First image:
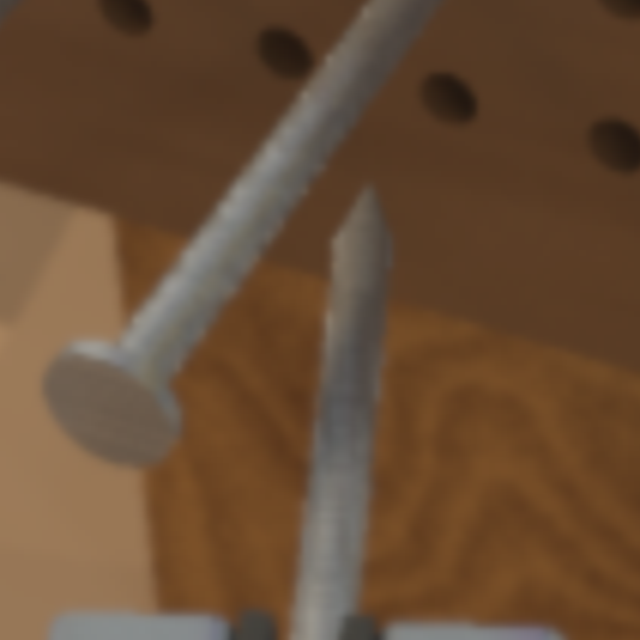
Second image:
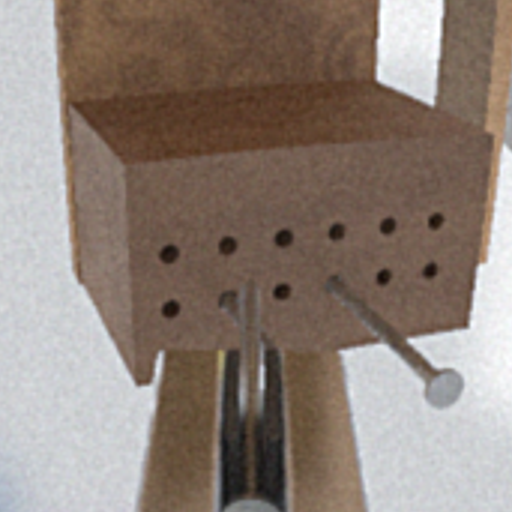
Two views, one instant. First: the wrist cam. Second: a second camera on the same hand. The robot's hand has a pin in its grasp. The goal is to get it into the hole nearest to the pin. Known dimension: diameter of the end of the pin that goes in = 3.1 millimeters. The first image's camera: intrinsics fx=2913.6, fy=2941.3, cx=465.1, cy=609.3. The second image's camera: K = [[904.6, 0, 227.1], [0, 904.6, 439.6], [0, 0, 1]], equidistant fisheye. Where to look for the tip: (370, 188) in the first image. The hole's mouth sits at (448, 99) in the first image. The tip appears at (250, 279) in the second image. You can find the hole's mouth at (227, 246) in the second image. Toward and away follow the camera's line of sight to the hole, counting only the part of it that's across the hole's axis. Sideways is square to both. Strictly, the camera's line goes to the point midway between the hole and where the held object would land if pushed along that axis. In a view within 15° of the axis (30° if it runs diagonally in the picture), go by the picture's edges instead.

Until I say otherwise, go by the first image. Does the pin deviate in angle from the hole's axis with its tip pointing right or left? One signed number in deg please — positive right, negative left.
-18
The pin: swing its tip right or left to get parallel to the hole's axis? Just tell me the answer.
right
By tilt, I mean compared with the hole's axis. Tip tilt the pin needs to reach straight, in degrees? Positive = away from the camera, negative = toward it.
-11°
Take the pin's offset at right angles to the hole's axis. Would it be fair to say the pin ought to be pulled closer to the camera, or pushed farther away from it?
pushed
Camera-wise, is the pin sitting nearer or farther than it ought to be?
nearer
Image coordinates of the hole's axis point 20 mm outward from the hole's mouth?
(300, 313)
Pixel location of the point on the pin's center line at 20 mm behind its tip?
(344, 439)
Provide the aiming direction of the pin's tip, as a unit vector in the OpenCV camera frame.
[0.04, -0.73, 0.68]
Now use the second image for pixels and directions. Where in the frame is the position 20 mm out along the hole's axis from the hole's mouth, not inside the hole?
(271, 292)
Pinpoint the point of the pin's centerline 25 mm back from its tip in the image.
(250, 355)
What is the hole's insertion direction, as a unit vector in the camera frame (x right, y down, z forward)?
[-0.34, -0.54, 0.77]
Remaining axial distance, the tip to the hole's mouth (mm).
11 mm
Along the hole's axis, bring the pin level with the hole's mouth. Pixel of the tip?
(227, 254)
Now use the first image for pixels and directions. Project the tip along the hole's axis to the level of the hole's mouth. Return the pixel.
(448, 75)
